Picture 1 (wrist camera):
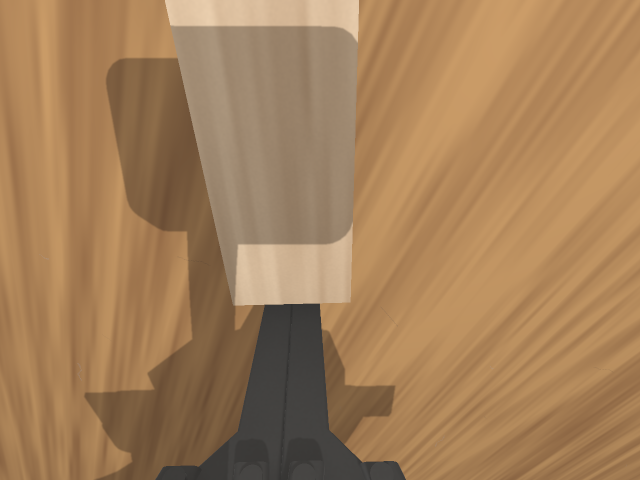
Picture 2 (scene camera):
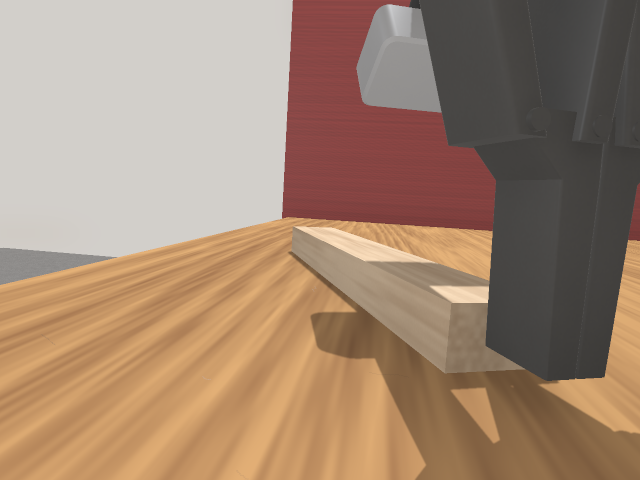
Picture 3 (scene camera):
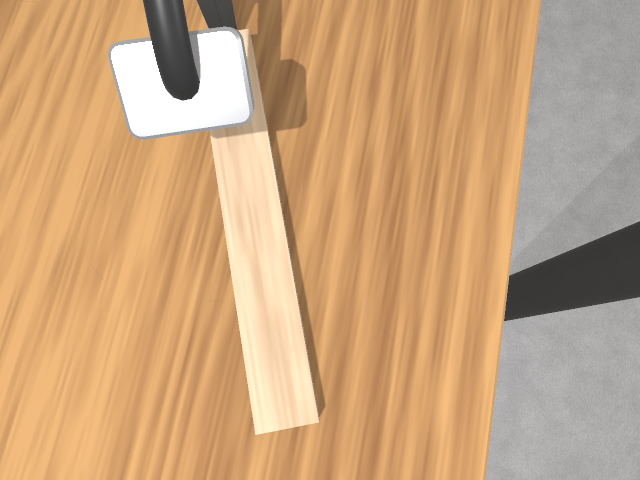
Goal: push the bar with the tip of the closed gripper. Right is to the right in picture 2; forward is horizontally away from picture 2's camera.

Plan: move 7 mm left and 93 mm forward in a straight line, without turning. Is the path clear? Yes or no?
No
